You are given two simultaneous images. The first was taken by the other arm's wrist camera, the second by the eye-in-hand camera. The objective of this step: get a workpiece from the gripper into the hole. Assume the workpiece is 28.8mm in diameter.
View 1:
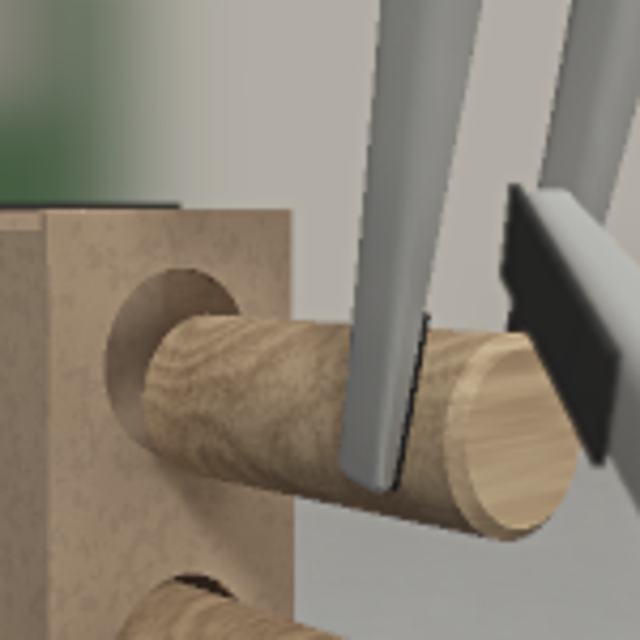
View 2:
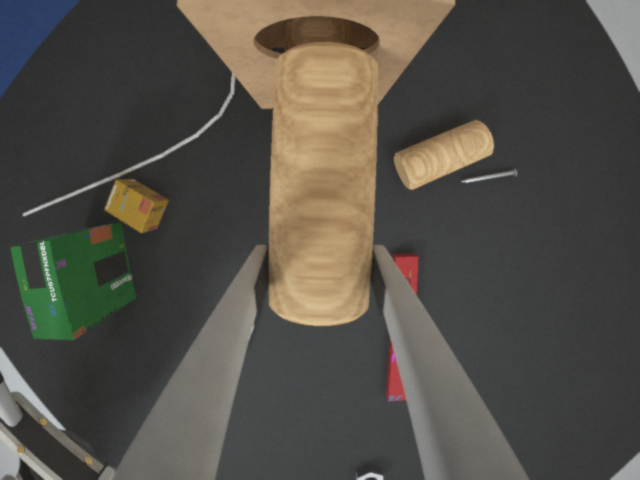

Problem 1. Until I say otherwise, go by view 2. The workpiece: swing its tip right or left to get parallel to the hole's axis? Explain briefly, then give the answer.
Tip at (327, 59)
50 mm back along its center line: (321, 233)
If it were straight, that would be at (327, 233)
The difference has a component of 6.1 px left
At about 3.58 px/mm, that's 6.1 / 3.58 = 1.7 mm
Its back end leans asin(1.7 / 50) = 2° that way, so its tip points right
=> left
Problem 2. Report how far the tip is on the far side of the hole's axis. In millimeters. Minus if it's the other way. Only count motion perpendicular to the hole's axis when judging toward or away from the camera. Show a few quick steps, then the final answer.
View 2: tip at (327, 59), hole at (316, 43)
View 1: tip at (201, 393), hole at (179, 361)
Let g be the gap along the axis, d the offset away from view 2's camera, and s the offset to the right in view 2
s ≈ 2.9 mm
In view 2 it looks 4.7 mm out along the axis: 0.92 g + 0.39 d - 0.01 s = 4.7
In view 1 it looks 5.2 mm across the axis (down is positive): 0.98 d - 0.18 s = 5.2
Solving: g = 2.7 mm, d = 5.8 mm
=> 5.8
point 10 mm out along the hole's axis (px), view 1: (215, 366)
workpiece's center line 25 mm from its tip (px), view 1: (294, 406)
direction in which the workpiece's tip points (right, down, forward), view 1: [-0.60, 0.05, 0.80]
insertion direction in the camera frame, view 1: [-0.63, 0.02, 0.78]
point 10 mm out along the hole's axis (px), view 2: (316, 77)
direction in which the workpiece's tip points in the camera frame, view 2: [0.03, -0.99, -0.14]
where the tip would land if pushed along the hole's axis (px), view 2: (327, 51)
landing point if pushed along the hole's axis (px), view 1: (191, 392)
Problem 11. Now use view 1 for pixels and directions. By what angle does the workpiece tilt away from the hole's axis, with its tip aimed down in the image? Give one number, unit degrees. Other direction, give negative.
1
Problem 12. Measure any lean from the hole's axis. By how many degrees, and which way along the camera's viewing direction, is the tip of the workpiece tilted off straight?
2° away from the camera
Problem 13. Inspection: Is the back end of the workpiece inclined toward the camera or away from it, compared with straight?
The back end is inclined 2° toward the camera.
